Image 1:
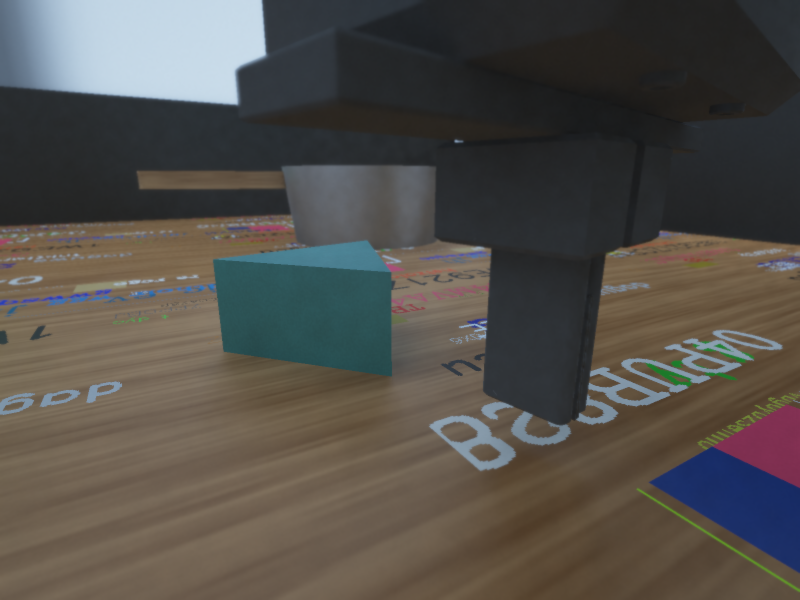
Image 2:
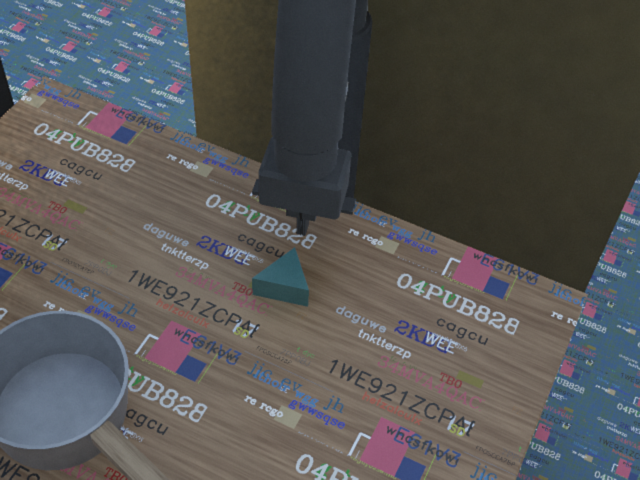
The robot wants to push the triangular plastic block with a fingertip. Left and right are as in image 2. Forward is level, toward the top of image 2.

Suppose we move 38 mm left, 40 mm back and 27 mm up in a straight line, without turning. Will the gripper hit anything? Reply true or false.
false
